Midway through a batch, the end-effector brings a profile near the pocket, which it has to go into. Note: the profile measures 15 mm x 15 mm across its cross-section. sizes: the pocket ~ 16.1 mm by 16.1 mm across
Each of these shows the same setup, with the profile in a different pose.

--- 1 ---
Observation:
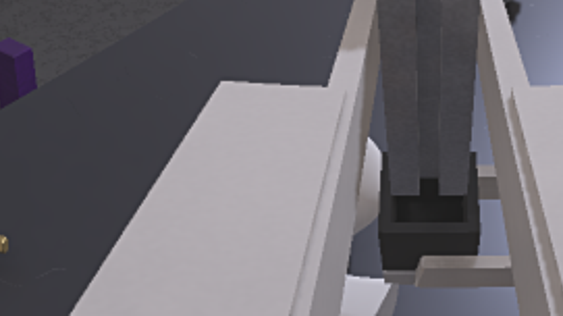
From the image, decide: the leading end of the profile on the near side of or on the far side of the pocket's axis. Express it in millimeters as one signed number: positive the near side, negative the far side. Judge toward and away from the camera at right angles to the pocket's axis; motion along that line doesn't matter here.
0.0
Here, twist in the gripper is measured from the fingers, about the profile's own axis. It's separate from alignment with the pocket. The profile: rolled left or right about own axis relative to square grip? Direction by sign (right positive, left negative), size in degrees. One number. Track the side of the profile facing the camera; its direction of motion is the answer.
0
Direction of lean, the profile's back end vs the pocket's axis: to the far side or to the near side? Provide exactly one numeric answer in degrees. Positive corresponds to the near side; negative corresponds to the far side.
0
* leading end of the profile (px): (429, 164)
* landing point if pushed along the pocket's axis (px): (429, 191)
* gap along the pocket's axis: 11.2 mm

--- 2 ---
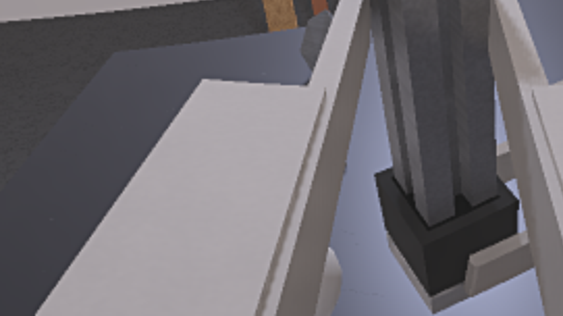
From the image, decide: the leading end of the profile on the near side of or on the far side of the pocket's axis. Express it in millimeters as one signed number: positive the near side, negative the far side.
0.0
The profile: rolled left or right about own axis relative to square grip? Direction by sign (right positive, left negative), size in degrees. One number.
28
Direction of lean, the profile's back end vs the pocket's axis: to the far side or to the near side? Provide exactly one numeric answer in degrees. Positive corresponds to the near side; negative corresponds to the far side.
0
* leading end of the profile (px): (445, 186)
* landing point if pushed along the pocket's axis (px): (445, 188)
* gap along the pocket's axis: 0.7 mm

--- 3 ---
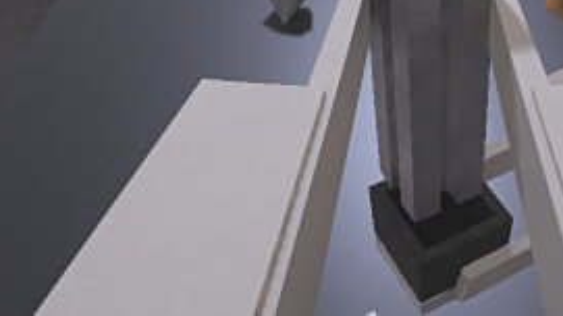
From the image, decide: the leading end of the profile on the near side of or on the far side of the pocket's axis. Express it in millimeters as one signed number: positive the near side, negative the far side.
-3.2
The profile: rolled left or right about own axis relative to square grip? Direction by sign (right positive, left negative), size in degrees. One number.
28
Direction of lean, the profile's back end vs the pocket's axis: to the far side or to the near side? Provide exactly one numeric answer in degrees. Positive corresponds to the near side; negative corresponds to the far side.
-6
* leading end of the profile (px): (430, 182)
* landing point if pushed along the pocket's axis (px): (430, 190)
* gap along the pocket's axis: 3.4 mm

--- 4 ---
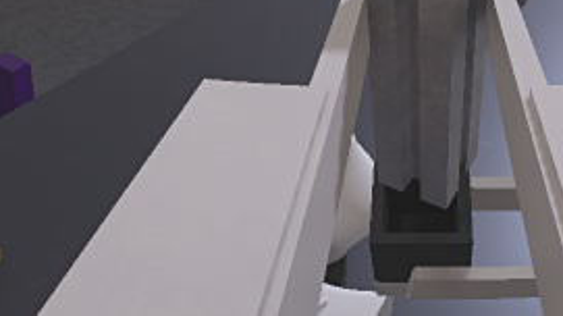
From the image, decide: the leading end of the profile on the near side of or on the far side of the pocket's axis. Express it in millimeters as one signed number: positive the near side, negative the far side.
-1.4
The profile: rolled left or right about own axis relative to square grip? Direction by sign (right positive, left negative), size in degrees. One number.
-26
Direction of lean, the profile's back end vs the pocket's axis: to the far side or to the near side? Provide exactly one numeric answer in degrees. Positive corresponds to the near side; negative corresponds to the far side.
0
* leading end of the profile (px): (428, 168)
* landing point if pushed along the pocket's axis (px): (428, 196)
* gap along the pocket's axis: 11.5 mm

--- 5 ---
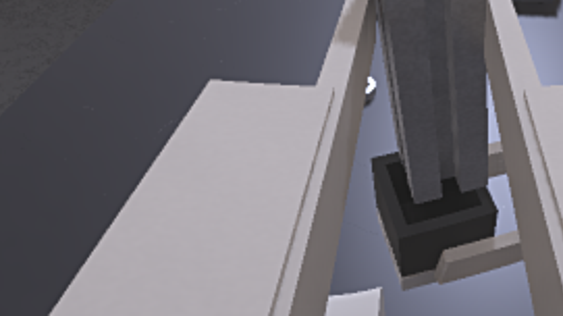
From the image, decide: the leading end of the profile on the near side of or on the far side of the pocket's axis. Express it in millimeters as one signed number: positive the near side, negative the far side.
-0.6
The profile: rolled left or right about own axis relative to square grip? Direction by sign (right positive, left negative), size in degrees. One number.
15
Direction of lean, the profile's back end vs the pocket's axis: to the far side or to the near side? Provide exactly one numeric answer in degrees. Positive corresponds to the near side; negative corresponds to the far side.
0
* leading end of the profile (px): (441, 166)
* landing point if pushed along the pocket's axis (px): (441, 182)
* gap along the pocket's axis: 6.8 mm

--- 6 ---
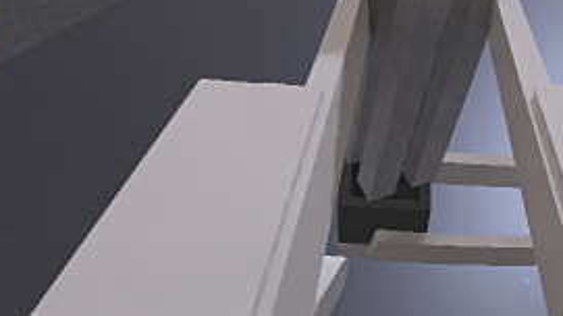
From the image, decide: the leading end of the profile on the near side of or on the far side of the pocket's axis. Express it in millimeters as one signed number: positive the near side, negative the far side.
11.2
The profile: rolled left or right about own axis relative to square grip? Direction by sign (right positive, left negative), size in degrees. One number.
28
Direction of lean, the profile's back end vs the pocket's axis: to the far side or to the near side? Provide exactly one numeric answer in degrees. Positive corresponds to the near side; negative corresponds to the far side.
0
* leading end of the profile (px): (386, 161)
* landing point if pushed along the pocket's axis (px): (383, 209)
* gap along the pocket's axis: 21.7 mm

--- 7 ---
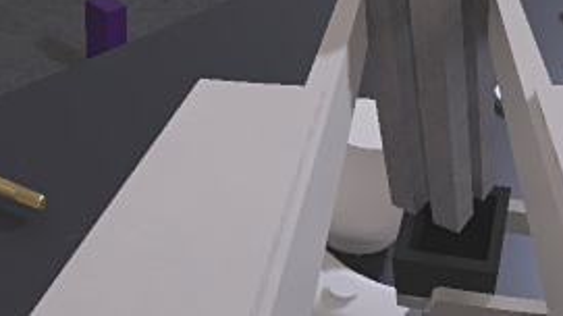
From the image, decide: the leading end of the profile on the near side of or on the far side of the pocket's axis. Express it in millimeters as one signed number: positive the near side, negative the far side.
-1.4
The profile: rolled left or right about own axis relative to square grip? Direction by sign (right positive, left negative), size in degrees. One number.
-32
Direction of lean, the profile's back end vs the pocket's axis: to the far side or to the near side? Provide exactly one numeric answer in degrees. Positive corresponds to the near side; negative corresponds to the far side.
-11
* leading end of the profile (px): (444, 193)
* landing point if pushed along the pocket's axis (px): (444, 216)
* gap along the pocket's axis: 10.1 mm

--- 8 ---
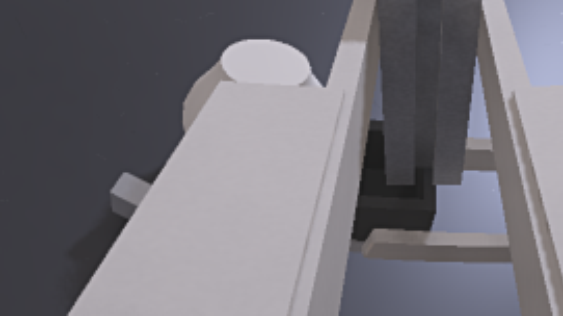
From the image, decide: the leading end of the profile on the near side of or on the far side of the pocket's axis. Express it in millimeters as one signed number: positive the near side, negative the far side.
-2.6
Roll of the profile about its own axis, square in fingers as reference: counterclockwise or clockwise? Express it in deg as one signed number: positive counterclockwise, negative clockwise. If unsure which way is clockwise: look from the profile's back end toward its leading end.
1
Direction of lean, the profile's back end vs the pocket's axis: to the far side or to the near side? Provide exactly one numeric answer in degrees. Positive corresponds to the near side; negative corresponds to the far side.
-2
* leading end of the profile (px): (423, 154)
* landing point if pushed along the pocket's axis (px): (422, 158)
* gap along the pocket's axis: 2.1 mm
